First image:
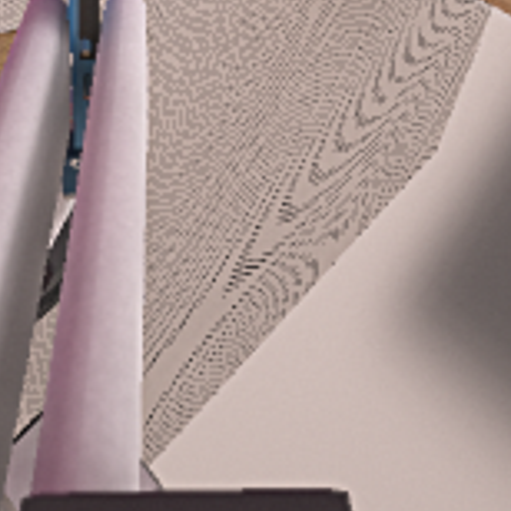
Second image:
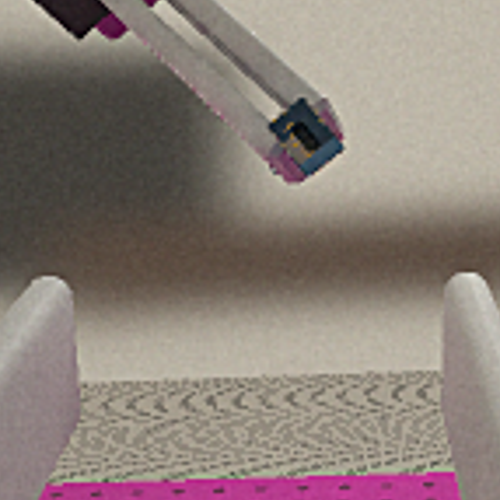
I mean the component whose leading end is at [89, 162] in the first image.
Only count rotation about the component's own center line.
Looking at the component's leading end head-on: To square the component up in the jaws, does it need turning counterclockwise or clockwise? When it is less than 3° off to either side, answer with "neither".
Counterclockwise
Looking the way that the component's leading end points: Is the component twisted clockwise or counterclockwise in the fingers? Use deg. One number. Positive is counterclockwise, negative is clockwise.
6.5
